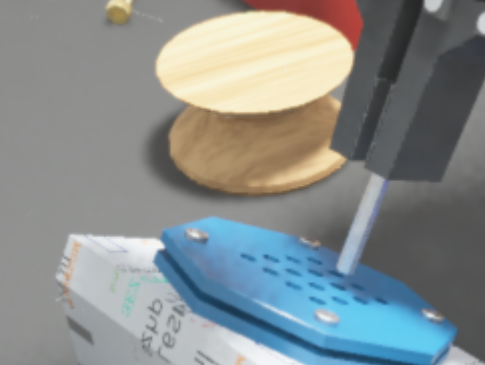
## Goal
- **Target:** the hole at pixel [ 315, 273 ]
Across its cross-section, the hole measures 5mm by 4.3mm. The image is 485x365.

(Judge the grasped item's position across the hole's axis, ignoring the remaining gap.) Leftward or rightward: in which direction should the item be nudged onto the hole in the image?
Leftward

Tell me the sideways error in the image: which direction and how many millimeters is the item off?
Right, 7 mm

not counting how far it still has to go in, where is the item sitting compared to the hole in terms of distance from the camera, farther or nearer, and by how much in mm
nearer, 3 mm

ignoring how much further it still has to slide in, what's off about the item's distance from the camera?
it's too close
